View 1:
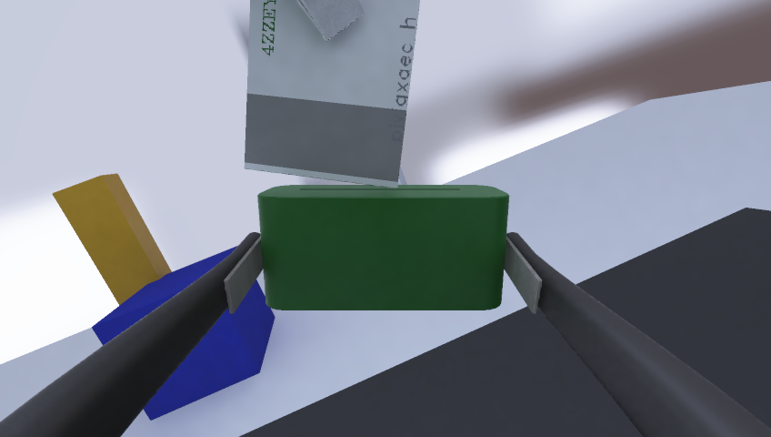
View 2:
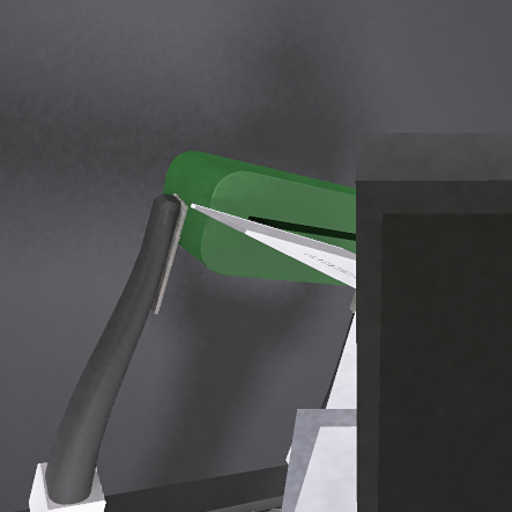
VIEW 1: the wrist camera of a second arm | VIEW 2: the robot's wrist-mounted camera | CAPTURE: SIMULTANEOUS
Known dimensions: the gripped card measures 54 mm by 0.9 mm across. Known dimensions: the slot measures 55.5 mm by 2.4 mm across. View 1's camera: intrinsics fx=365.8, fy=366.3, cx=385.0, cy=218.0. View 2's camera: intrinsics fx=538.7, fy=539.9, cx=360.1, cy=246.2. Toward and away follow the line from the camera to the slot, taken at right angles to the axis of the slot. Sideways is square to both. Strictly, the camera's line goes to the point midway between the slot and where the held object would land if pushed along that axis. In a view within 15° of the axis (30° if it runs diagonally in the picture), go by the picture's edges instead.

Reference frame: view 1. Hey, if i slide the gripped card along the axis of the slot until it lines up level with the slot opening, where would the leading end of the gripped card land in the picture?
[319, 189]
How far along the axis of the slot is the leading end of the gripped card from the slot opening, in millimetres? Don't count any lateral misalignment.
3.9 mm
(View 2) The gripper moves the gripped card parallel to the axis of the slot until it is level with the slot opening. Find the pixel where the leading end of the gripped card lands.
[269, 226]
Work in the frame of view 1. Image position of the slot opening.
[379, 189]
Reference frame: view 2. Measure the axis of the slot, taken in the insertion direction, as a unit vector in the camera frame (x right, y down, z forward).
[-0.59, -0.28, 0.76]
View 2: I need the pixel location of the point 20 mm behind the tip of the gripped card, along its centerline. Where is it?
[319, 250]
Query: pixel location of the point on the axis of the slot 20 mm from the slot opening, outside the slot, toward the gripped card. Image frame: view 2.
[366, 251]
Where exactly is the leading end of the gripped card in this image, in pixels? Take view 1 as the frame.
[319, 178]
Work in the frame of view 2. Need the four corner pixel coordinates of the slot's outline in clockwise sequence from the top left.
[249, 215], [393, 239], [391, 246], [247, 224]
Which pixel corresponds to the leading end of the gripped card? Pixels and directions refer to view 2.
[275, 229]
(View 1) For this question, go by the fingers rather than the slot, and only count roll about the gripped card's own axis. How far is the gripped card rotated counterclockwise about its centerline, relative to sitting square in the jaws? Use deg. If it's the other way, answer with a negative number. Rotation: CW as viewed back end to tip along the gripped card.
-28
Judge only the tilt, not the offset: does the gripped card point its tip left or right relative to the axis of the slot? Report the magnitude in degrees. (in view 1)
7° left
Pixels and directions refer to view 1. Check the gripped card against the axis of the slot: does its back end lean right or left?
right
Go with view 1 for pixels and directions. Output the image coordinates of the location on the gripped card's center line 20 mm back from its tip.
[324, 118]
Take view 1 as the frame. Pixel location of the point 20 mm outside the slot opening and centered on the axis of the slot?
[379, 130]
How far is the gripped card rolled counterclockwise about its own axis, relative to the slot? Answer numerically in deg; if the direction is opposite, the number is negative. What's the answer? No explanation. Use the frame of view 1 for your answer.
-7
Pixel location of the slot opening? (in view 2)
[327, 232]
